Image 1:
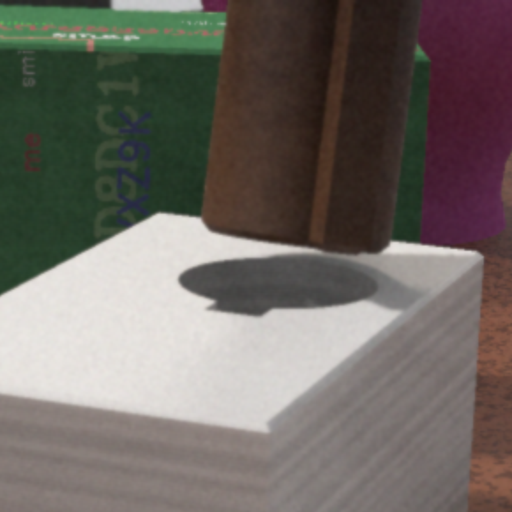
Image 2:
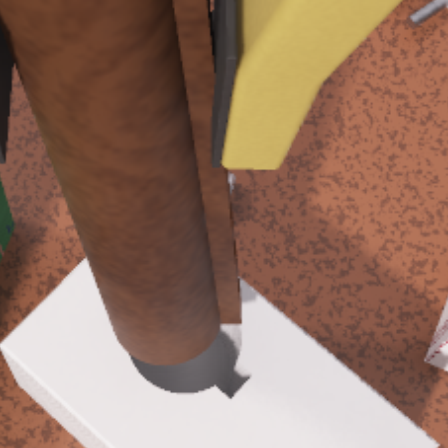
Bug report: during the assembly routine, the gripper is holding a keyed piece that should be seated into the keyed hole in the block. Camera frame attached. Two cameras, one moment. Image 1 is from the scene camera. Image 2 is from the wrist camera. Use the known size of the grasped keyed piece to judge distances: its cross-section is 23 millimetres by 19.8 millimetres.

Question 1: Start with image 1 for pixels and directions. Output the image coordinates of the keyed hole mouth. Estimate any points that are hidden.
(278, 282)
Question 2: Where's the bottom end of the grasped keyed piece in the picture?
(294, 241)
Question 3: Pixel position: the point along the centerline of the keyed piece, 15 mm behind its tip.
(313, 97)
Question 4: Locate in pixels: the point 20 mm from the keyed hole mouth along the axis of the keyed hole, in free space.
(285, 89)
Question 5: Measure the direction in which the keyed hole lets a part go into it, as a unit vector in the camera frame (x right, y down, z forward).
[-0.04, 0.95, 0.31]
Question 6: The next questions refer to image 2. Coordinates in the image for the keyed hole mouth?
(184, 336)
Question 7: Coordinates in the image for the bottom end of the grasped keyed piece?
(167, 315)
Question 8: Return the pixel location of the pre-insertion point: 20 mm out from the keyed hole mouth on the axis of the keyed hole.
(189, 303)
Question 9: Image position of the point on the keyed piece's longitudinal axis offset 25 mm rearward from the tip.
(150, 246)
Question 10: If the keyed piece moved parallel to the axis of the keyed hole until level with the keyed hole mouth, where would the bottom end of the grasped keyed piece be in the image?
(167, 320)
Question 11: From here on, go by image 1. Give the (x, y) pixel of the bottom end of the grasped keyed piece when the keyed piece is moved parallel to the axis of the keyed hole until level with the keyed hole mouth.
(293, 273)
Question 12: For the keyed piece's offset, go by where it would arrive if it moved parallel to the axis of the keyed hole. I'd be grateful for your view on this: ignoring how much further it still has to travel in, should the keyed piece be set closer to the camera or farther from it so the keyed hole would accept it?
closer
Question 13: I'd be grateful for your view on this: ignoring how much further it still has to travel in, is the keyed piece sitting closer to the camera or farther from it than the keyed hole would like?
farther
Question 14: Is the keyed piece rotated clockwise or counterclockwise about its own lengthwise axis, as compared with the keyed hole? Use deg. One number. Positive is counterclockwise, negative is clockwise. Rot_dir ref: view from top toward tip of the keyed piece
+41.1
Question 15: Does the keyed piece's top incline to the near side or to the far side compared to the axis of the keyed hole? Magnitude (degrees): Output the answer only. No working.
10.4° to the far side
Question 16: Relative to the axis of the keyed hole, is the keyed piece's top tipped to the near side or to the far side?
Far side
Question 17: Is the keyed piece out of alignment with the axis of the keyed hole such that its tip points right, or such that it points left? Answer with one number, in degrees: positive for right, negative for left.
-4.9
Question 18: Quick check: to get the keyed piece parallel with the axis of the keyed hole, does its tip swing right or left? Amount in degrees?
4.9° right
